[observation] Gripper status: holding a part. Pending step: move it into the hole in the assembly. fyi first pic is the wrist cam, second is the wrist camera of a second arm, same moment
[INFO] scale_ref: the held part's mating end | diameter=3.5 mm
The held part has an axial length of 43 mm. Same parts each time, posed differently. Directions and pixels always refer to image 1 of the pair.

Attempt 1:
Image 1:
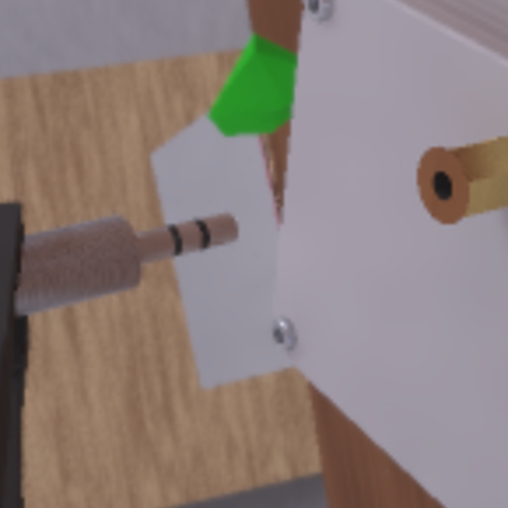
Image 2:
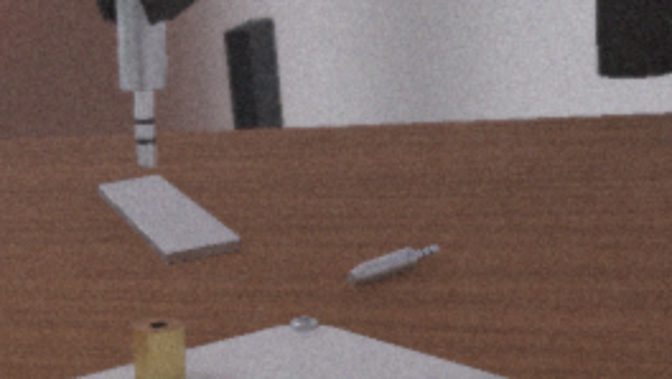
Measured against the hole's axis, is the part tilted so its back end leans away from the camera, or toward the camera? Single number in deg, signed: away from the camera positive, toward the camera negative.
0.0

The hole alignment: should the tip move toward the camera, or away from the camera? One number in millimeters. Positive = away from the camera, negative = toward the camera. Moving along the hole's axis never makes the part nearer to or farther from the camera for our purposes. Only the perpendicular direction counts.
0

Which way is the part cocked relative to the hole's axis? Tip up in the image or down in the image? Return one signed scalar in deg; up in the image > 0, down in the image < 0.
0.0
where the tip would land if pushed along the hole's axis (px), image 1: (441, 177)

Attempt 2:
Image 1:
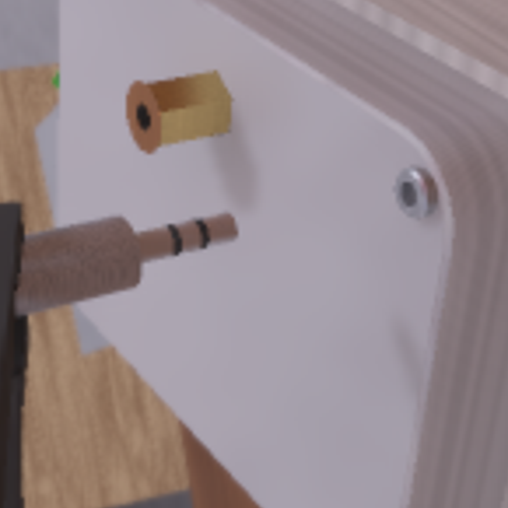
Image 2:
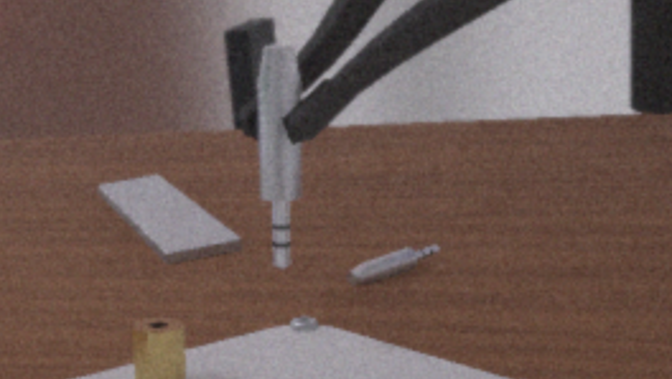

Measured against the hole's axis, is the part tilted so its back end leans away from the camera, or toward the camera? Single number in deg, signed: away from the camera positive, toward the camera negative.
0.0

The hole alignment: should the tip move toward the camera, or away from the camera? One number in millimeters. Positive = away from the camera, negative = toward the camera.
27

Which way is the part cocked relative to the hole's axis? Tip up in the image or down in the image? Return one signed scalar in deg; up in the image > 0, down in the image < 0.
0.0
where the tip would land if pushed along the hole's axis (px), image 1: (274, 216)

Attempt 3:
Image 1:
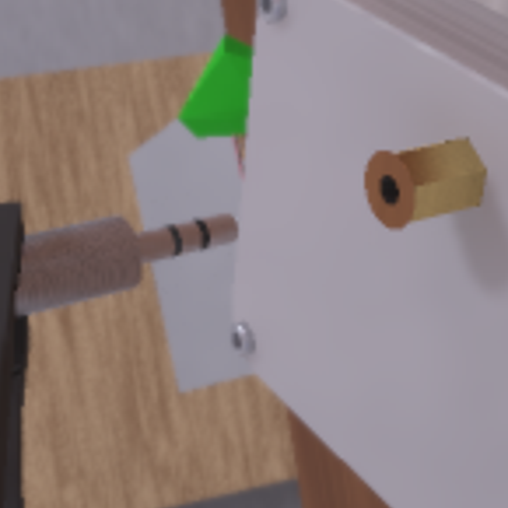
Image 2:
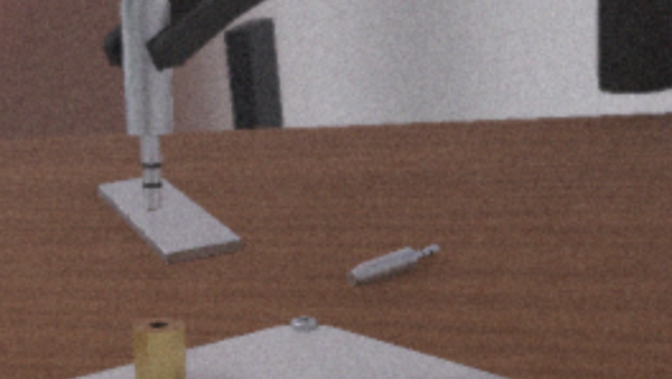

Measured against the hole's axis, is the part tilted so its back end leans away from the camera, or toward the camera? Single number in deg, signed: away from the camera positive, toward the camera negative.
0.0

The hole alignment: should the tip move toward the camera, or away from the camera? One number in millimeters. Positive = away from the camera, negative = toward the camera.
0

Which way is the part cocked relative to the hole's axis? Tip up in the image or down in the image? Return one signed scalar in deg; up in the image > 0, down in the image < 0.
0.0
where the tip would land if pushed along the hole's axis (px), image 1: (389, 190)

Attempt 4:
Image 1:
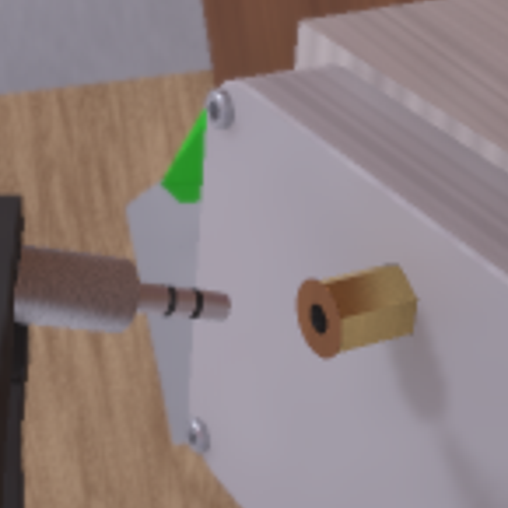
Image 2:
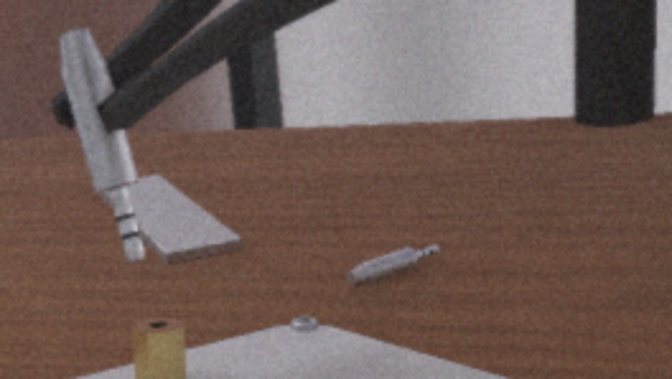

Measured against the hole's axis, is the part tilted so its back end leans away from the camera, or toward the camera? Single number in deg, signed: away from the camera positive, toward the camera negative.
-9.4

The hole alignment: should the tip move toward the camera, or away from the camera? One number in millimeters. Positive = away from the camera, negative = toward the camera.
1

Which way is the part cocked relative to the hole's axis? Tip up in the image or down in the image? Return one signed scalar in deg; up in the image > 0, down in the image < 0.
-16.6
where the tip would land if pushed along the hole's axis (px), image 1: (314, 285)

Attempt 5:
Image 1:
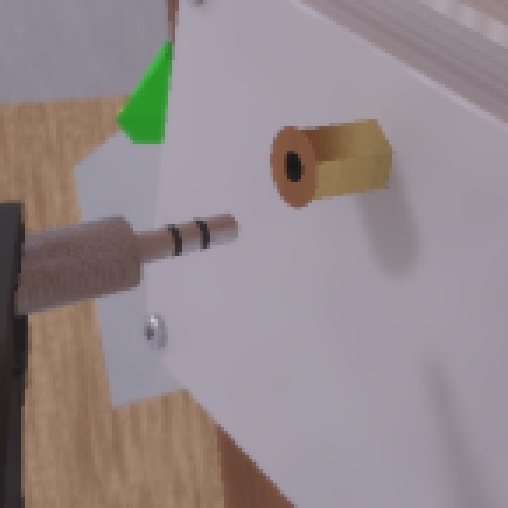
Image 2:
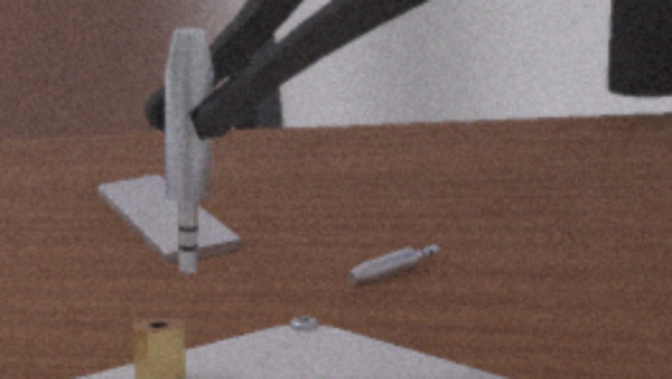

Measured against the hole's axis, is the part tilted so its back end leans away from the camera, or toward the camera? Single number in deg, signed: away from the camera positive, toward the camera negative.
1.5

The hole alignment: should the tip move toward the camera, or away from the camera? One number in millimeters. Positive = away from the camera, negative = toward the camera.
2

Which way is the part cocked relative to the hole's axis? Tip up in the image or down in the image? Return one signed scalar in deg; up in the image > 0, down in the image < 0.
3.1
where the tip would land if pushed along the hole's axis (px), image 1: (308, 213)
